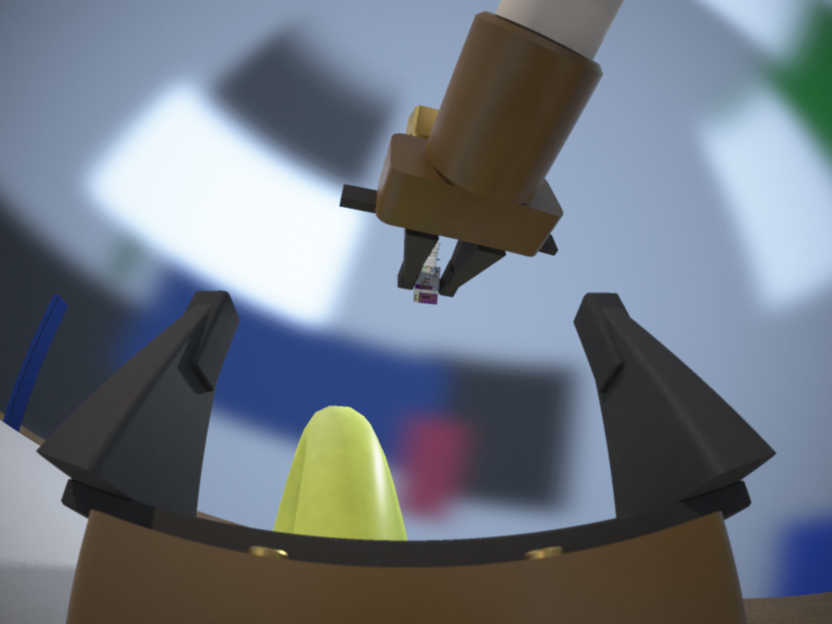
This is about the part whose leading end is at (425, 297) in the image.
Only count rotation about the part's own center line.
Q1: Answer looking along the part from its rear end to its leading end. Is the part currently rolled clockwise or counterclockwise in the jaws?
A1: Clockwise
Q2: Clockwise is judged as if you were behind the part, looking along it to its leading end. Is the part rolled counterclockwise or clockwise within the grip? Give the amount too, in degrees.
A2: Clockwise, 15°
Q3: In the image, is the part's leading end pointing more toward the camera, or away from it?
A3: Toward
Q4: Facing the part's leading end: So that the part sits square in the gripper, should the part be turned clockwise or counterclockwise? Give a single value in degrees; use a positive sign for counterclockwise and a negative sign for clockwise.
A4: -15
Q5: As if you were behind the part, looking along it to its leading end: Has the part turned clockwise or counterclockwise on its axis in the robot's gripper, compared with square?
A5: Clockwise
